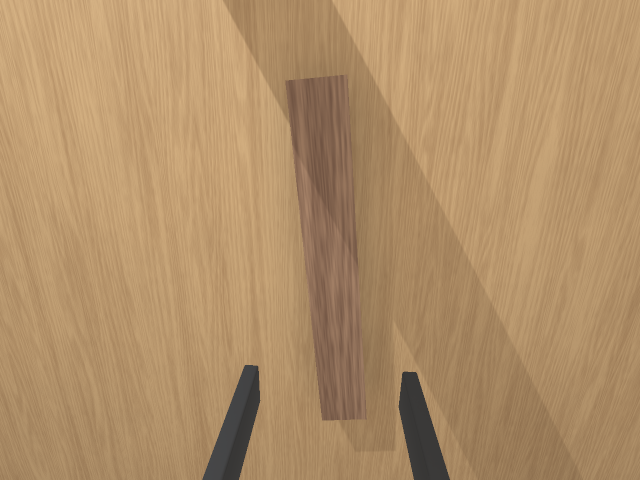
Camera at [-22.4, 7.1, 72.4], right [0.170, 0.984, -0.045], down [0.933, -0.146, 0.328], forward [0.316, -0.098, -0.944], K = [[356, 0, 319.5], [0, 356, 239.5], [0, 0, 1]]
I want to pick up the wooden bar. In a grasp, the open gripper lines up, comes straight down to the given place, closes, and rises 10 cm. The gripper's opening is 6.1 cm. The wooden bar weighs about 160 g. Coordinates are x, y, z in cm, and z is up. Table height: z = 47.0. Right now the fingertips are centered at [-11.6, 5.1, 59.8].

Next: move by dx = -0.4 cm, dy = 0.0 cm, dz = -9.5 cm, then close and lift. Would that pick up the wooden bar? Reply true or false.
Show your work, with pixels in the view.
Open fingertips: [287, 279] and [376, 282]
Their height above the table: 3.3 cm
Way in: clear.
Between the pads: nothing. They close 0.3 cm short of it.
Answer: false

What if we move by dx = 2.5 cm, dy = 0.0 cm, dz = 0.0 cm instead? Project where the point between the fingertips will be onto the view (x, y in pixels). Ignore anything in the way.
[338, 428]

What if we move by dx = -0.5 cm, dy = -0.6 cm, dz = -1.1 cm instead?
[315, 360]

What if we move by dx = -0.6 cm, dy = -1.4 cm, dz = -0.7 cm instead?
[296, 367]

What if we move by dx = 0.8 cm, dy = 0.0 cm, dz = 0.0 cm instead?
[332, 399]

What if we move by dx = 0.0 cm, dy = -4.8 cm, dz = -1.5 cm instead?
[232, 373]

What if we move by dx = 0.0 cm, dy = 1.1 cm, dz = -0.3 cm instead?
[353, 376]

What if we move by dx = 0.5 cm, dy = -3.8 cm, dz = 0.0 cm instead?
[248, 403]

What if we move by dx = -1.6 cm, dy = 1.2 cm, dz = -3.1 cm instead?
[348, 313]
